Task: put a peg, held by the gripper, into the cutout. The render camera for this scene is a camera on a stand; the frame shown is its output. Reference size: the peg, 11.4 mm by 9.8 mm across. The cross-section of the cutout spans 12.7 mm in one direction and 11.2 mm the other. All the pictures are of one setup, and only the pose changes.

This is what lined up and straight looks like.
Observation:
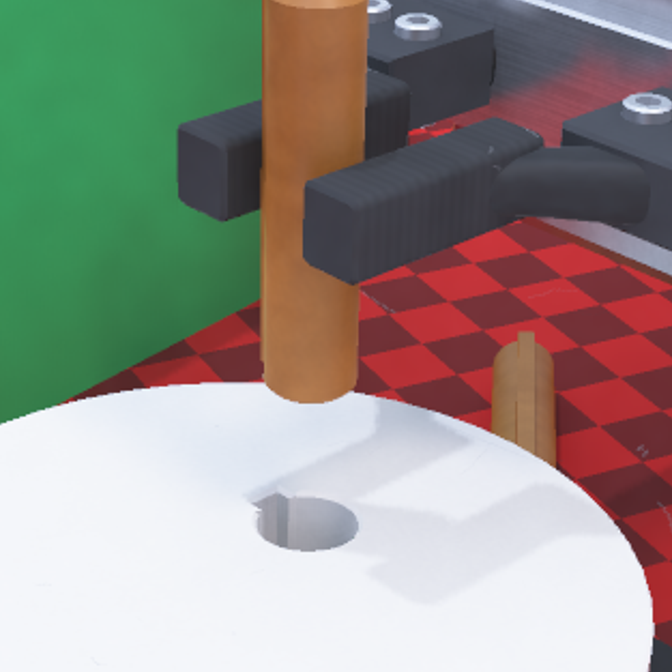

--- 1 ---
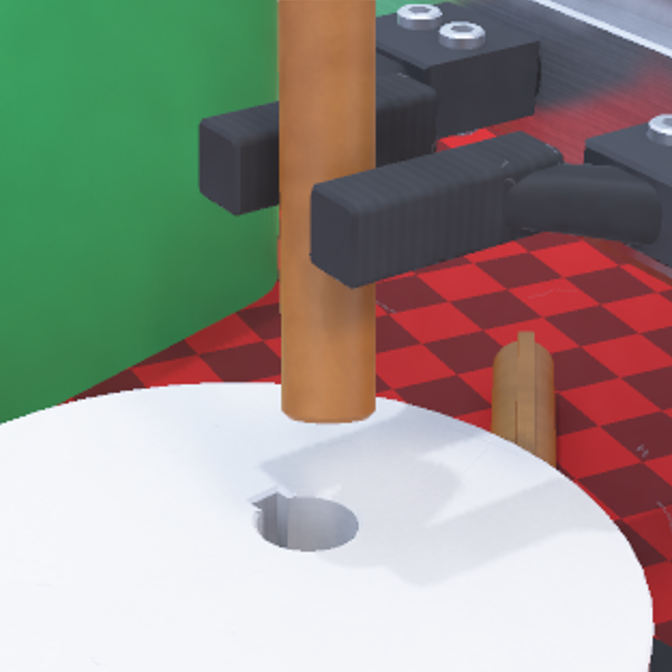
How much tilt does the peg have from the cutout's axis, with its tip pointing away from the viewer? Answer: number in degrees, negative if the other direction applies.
-20.0
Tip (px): (328, 416)
